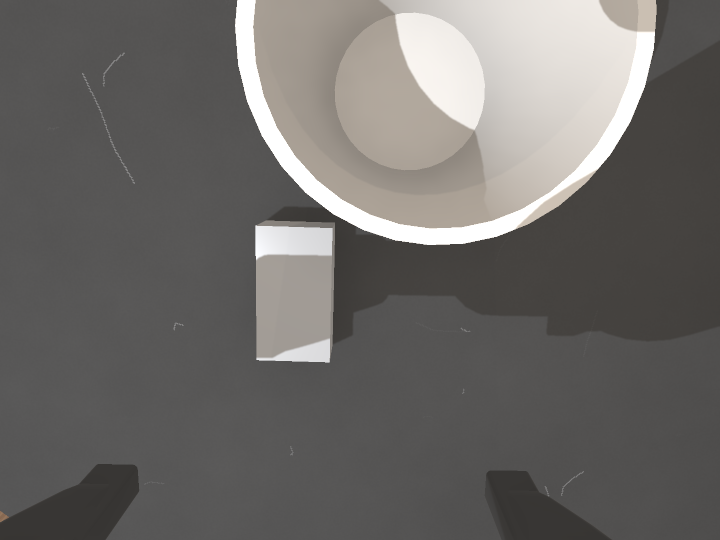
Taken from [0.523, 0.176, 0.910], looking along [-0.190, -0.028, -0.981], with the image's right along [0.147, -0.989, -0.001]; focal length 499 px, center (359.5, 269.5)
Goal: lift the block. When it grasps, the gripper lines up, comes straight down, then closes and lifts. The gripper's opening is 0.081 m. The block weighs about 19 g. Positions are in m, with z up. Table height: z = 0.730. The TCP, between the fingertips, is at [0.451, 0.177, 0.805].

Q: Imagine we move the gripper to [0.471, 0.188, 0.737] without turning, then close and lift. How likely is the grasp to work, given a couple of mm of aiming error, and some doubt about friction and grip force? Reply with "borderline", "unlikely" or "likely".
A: likely

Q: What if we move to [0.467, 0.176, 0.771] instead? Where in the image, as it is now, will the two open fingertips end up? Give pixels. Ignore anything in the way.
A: [196, 363] and [471, 367]

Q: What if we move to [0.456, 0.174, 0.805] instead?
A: [151, 463] and [499, 468]

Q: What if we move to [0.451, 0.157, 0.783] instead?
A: [244, 440] and [534, 445]

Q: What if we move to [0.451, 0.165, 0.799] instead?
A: [199, 473] and [528, 478]

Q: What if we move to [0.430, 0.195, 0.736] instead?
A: [166, 411] and [381, 414]

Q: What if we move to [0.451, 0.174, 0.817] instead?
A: [128, 514] and [512, 520]

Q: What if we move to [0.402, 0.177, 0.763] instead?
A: [184, 535] and [425, 539]
